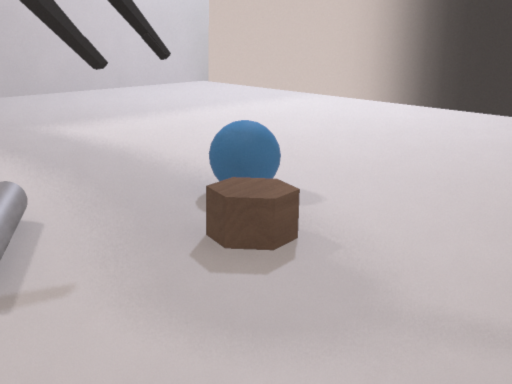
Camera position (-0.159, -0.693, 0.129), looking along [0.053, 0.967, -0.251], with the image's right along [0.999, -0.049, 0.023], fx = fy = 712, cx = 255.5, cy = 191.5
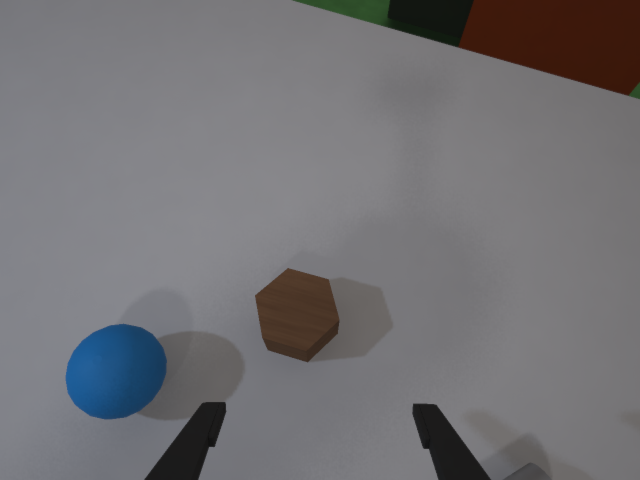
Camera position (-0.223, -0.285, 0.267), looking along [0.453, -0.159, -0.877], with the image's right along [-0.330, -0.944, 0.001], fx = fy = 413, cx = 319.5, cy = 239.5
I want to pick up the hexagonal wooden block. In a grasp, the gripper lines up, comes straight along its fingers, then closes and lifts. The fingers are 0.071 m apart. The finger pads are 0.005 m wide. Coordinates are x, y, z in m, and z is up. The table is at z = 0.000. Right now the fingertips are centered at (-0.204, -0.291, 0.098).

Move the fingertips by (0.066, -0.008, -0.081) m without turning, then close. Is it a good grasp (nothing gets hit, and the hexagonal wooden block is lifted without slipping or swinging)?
Yes

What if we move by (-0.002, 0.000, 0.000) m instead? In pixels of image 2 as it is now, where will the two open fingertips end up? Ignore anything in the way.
(227, 412) and (414, 413)

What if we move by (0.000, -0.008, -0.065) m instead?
(265, 416) and (401, 418)
